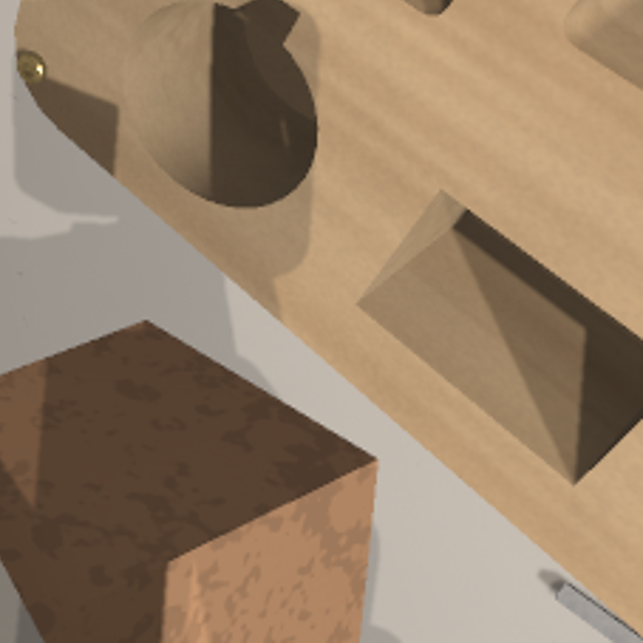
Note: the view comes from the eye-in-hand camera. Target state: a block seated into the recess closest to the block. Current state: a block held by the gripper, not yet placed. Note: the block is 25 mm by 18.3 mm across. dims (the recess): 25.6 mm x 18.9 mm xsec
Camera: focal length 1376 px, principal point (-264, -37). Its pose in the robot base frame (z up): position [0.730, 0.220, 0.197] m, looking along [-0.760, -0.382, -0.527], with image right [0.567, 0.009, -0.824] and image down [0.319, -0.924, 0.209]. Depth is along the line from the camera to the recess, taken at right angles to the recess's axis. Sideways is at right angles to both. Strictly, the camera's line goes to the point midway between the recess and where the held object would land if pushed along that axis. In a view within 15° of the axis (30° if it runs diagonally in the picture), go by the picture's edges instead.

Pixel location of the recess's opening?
(506, 336)
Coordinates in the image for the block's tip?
(250, 471)
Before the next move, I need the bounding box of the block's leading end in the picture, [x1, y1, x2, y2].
[147, 326, 376, 637]
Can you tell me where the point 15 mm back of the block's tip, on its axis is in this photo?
(123, 531)
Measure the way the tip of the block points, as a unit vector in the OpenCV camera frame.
[0.88, -0.16, 0.45]
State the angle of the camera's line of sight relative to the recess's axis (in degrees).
37
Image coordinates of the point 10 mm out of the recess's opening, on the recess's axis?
(461, 379)
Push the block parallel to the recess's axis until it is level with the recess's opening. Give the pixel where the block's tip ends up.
(445, 302)
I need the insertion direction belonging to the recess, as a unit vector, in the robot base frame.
[-0.09, 0.03, -1.00]
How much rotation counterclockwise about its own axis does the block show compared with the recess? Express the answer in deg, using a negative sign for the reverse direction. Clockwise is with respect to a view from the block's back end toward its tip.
26
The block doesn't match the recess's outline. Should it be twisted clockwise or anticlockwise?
clockwise
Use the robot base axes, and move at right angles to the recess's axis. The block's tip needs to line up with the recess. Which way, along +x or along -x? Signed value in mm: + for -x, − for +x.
-6.2
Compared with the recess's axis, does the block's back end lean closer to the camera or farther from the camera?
farther
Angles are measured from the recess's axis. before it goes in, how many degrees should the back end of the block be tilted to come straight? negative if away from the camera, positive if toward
+2°
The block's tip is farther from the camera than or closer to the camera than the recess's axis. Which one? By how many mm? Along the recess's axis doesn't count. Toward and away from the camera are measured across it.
2.1 mm farther
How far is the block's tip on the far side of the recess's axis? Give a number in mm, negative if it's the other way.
2.1
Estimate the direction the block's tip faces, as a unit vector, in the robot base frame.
[0.10, -0.02, -0.99]
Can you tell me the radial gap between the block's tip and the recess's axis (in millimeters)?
6.3
